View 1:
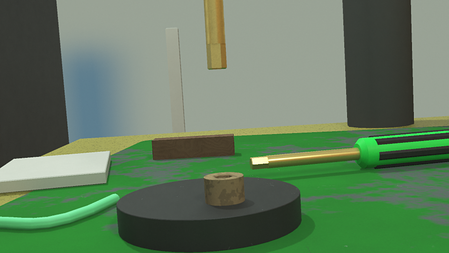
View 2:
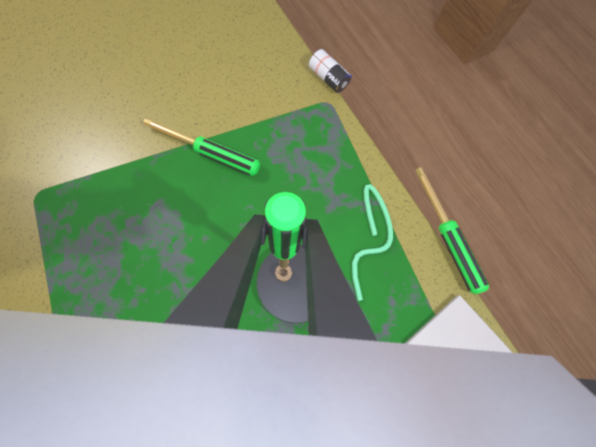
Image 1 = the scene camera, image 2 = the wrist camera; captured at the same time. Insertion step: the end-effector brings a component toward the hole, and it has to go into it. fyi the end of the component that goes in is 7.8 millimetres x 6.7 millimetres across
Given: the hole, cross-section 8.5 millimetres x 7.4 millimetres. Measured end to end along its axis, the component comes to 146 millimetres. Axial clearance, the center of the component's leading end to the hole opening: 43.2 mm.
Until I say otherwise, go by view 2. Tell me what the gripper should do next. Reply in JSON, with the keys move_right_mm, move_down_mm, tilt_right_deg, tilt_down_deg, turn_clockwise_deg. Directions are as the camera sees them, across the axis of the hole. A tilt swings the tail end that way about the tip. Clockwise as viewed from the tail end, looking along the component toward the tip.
{"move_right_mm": 0.0, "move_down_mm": -0.3, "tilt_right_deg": 0, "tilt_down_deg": 0, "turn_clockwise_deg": 0}
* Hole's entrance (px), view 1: [223, 175]
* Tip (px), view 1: [217, 69]
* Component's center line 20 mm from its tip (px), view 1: [214, 18]
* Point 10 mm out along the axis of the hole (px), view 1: [222, 151]
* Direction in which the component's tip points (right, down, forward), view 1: [0.06, 0.99, 0.09]
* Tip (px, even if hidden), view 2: [283, 264]
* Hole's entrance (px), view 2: [283, 272]
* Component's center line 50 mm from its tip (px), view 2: [284, 252]
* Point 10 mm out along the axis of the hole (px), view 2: [283, 270]
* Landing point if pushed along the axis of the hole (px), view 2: [283, 272]
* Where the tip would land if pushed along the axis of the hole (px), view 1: [223, 175]

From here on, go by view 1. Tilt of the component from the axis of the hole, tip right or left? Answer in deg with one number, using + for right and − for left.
-0.3

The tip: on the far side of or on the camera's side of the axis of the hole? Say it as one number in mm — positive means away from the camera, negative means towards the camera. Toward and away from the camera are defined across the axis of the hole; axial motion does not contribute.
0
